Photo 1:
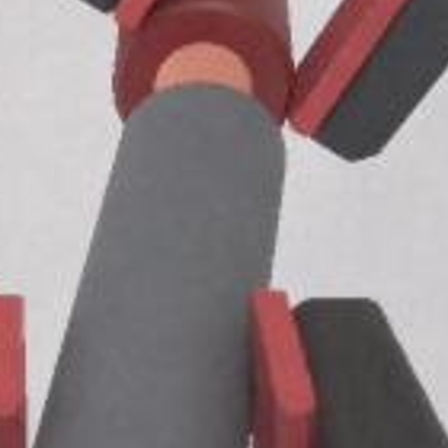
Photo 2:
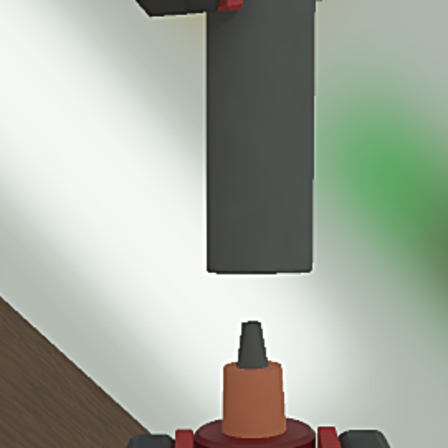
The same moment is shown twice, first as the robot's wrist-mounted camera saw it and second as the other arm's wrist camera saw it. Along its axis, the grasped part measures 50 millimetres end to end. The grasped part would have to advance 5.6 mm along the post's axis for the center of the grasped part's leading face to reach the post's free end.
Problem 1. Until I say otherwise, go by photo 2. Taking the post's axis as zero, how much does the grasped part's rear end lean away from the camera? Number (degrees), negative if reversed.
6

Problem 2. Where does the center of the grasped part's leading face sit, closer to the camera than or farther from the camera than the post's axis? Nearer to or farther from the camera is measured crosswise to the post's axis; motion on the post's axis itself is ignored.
Closer

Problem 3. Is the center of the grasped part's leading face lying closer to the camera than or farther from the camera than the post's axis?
Closer

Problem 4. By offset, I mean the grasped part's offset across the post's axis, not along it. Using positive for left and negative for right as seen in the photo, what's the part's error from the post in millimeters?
-0.9 mm
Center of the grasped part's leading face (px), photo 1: (202, 154)
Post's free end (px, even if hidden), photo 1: (202, 147)
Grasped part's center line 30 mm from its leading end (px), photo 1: (154, 383)
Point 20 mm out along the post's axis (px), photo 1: (200, 264)
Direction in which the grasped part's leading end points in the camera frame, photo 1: [0.24, -0.44, 0.86]
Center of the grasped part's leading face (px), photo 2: (258, 272)
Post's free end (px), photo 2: (251, 322)
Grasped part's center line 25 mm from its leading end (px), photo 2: (259, 32)
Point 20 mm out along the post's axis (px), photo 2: (246, 136)
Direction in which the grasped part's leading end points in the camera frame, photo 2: [0.01, 0.99, 0.13]
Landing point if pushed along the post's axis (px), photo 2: (260, 324)
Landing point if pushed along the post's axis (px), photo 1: (202, 125)
